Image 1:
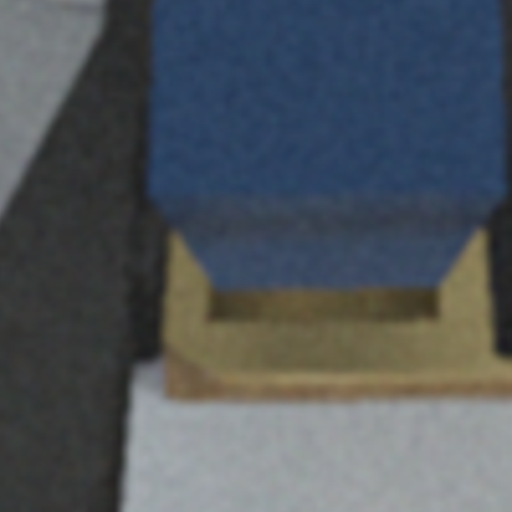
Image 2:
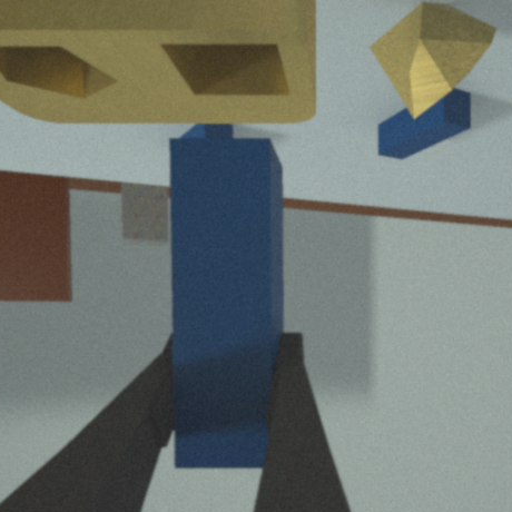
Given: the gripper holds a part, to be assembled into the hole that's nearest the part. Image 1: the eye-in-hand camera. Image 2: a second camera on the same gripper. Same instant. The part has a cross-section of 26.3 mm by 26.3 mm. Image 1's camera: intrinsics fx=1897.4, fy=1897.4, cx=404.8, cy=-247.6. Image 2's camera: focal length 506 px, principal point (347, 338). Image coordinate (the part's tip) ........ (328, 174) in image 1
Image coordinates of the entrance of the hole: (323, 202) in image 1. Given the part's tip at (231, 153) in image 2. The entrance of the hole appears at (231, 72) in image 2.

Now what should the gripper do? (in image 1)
It's lined up and straight, so slide it straight in.
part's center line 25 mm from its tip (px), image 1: (328, 142)
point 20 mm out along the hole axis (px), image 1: (323, 183)
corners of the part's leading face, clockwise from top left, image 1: (219, 65), (435, 63), (440, 287), (215, 289)
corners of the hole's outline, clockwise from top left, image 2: (159, 44), (277, 44), (290, 95), (195, 95)
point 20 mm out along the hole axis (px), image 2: (232, 144)
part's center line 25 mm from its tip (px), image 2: (232, 241)
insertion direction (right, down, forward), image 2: [0.00, -1.00, -0.04]
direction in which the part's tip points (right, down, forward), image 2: [0.00, -1.00, -0.05]
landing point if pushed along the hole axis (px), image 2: (230, 73)
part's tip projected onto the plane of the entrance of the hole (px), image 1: (328, 197)
